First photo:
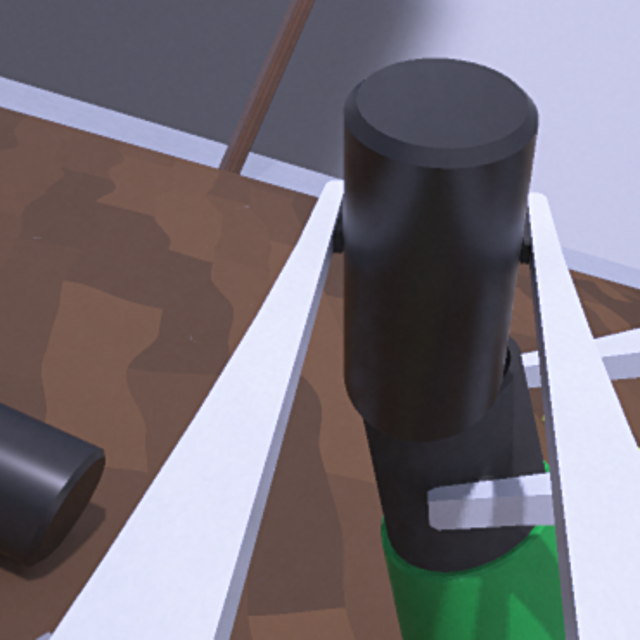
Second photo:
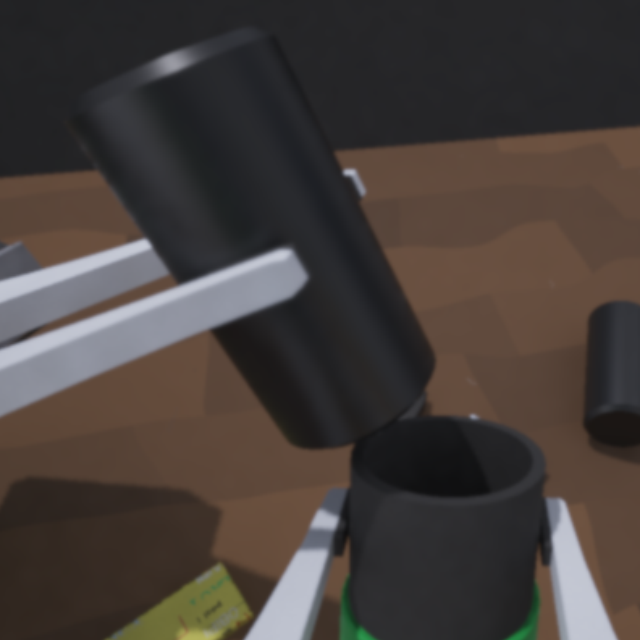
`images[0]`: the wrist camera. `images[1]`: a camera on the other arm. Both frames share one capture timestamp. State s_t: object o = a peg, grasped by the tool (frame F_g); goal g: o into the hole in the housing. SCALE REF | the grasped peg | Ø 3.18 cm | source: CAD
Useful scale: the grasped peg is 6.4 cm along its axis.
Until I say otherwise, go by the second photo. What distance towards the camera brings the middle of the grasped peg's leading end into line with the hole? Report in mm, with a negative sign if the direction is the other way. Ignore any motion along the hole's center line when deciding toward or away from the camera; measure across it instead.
3.3
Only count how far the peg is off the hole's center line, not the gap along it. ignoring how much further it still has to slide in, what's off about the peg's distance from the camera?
it's too far
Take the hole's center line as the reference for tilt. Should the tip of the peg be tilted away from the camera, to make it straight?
No
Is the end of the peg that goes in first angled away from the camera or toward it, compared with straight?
away
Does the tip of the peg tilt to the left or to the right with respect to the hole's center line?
right
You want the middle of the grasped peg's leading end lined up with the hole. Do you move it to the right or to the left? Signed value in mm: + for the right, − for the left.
16.7
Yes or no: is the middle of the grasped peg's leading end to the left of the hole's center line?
yes
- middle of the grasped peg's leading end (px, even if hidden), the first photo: (423, 369)
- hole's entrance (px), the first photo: (440, 371)
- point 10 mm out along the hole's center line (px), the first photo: (431, 328)
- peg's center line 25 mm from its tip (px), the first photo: (430, 276)
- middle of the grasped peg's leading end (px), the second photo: (364, 397)
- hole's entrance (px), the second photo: (449, 453)
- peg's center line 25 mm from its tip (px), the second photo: (299, 288)
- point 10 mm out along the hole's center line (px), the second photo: (451, 405)
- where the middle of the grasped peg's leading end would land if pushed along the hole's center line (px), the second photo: (363, 445)
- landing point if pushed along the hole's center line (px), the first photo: (434, 417)
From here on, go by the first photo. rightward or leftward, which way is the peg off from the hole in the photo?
leftward
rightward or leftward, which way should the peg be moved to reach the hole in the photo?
rightward
